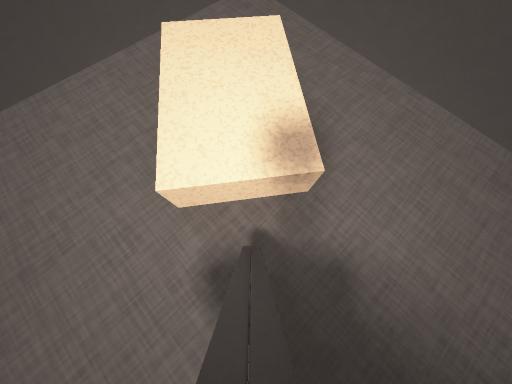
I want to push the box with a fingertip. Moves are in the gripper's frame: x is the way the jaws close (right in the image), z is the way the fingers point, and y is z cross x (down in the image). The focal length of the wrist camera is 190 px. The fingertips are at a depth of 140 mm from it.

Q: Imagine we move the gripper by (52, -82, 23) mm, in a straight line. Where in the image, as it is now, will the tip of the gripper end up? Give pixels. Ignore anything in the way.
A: (330, 133)

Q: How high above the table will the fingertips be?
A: 65 mm

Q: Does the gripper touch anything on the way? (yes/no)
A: no
